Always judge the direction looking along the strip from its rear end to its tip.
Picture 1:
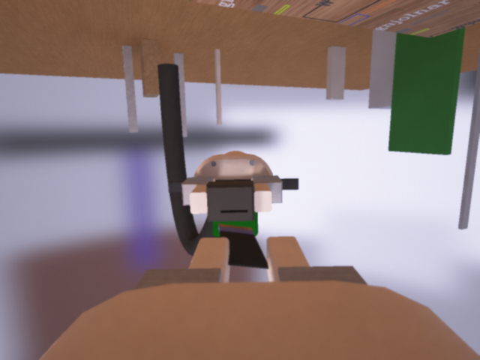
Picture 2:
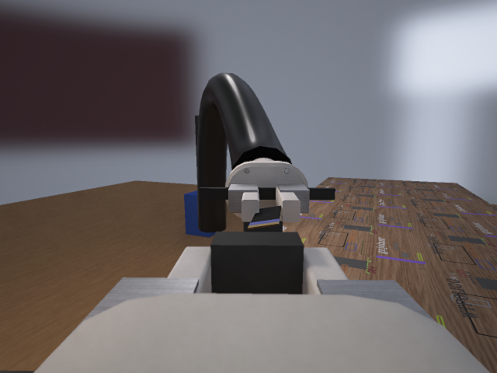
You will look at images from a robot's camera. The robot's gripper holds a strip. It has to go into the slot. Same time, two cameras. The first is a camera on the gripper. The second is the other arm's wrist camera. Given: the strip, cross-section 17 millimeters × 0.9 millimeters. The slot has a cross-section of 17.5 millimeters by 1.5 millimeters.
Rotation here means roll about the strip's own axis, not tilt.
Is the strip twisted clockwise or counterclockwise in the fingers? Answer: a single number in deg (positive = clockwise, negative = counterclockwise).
11
